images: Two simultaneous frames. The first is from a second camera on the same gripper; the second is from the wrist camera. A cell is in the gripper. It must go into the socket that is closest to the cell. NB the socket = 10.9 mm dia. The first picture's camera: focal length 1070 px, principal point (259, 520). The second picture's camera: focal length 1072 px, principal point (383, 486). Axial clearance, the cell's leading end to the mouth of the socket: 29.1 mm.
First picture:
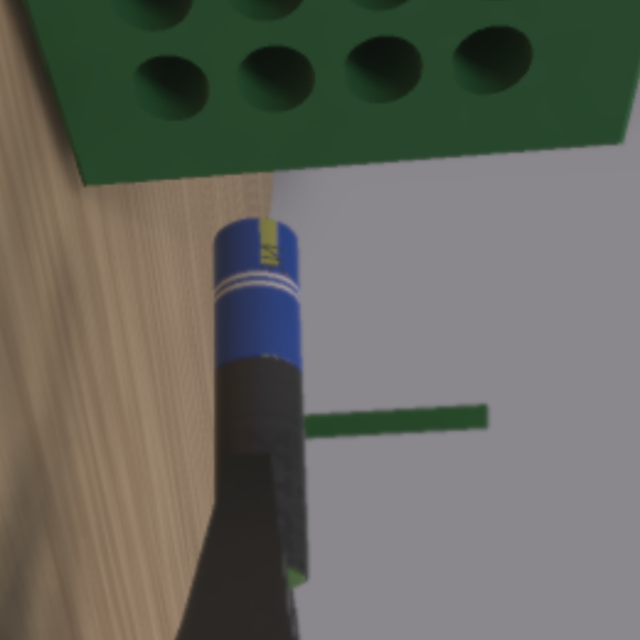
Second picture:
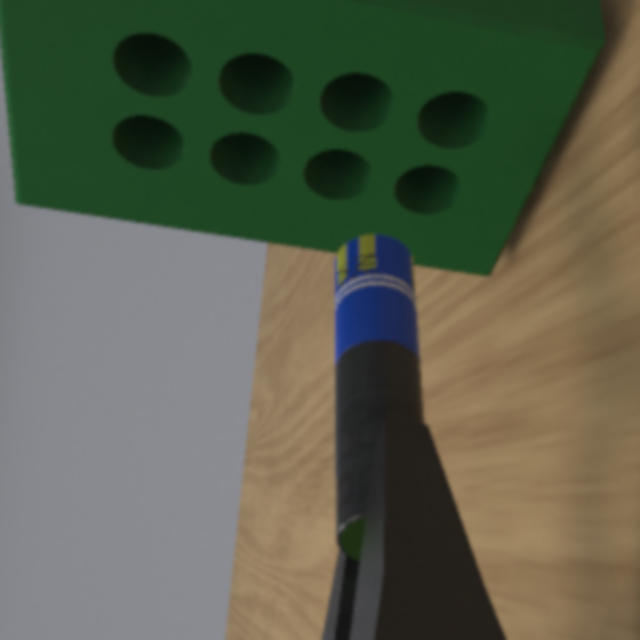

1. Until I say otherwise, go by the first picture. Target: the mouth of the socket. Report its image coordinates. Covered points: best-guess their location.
(275, 79)
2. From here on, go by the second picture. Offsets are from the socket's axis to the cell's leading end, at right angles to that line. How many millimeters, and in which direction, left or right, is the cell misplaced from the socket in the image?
2.6 mm, right
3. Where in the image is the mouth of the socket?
(357, 103)
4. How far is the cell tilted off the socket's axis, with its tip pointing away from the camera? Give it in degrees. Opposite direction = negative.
8
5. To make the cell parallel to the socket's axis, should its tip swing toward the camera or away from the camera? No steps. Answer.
toward
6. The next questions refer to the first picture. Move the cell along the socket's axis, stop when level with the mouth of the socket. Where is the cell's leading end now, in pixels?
(256, 80)
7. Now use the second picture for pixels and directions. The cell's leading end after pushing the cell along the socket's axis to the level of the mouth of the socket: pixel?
(374, 107)
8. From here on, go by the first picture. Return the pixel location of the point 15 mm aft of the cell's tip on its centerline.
(257, 347)
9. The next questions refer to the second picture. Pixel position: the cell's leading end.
(373, 263)
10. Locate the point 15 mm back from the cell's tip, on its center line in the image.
(377, 345)
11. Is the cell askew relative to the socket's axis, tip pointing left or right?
left
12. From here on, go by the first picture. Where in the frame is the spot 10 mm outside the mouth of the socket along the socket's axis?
(276, 131)
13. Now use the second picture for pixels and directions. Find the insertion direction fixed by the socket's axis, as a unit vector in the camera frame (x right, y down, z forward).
[0.00, -0.88, 0.48]
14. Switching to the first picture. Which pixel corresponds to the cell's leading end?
(255, 241)
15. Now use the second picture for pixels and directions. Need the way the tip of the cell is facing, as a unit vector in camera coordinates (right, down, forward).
[-0.03, -0.80, 0.59]
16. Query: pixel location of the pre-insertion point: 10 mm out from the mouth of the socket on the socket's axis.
(356, 153)
